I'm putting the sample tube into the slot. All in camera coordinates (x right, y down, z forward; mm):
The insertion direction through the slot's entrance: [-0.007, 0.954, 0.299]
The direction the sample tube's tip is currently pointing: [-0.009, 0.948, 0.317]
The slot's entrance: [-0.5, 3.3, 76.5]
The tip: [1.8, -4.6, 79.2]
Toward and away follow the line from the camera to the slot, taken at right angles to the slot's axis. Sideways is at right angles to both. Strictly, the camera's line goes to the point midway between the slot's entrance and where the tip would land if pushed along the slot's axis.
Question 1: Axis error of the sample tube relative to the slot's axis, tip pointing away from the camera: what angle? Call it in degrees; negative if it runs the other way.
1
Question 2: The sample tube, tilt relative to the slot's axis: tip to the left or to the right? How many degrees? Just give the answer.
0°
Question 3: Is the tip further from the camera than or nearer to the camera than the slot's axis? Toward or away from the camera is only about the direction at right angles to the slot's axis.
Further
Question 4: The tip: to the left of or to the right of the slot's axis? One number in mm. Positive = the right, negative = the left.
2
